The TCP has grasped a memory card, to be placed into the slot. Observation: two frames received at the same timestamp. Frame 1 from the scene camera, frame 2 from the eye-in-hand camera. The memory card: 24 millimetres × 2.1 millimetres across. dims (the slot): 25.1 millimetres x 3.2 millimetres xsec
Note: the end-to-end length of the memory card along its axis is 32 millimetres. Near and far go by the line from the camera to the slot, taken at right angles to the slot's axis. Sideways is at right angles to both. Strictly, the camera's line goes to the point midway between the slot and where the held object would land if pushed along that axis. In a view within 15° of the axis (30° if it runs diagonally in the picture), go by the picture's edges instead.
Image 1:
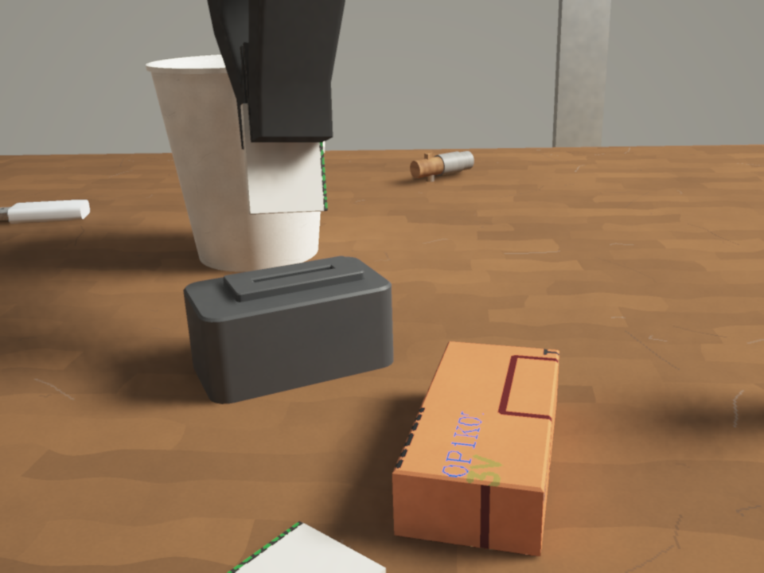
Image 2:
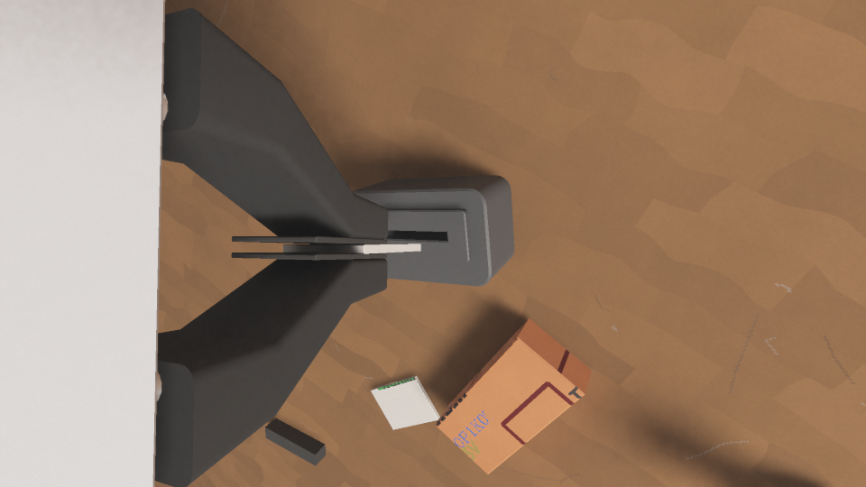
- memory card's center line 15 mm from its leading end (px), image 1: (285, 162)
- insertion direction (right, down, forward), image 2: [0.46, -0.30, 0.84]

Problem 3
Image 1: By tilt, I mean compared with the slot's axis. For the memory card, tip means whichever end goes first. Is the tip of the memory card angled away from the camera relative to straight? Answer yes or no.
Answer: no

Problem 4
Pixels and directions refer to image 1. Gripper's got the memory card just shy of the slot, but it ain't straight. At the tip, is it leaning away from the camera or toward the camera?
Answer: Toward
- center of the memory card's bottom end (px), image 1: (289, 212)
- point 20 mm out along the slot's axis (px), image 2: (382, 254)
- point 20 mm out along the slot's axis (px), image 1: (288, 209)
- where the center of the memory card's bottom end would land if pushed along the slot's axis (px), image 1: (293, 271)

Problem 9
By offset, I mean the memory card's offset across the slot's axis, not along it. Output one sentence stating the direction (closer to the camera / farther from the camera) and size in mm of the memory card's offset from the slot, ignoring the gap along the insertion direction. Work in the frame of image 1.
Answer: The memory card is 2 mm farther from the camera.

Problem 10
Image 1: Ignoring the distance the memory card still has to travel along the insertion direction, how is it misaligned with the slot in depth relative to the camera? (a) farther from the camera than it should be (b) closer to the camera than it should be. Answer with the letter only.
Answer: a
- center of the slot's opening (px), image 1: (293, 273)
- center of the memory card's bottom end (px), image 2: (385, 247)
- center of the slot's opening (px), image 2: (414, 235)

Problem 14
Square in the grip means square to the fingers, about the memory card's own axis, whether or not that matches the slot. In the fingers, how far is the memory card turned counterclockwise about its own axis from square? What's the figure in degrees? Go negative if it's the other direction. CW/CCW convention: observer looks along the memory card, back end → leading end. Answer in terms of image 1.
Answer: 0
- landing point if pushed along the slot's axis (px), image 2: (415, 230)
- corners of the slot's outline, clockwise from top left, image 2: (384, 230), (446, 232), (447, 241), (385, 238)
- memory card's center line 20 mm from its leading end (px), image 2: (349, 248)

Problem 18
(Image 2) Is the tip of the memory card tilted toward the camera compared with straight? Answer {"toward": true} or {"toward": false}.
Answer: {"toward": false}

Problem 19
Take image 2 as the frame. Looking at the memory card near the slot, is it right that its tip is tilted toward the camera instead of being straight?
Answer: No
